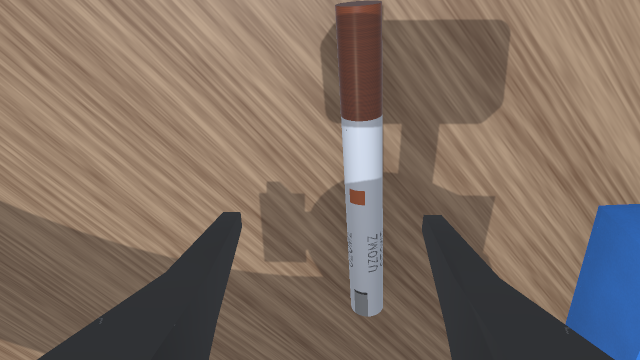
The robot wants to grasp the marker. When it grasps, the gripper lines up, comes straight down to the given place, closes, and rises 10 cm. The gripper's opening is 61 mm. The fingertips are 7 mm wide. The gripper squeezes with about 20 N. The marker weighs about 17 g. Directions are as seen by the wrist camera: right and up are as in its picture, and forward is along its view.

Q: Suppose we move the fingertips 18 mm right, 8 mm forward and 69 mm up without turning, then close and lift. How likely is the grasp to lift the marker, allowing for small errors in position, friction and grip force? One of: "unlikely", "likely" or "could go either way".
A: likely

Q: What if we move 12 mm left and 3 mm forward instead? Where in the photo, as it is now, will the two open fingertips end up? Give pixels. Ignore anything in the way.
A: (208, 218) and (385, 220)

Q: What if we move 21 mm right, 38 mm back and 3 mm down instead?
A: (299, 245) and (548, 249)
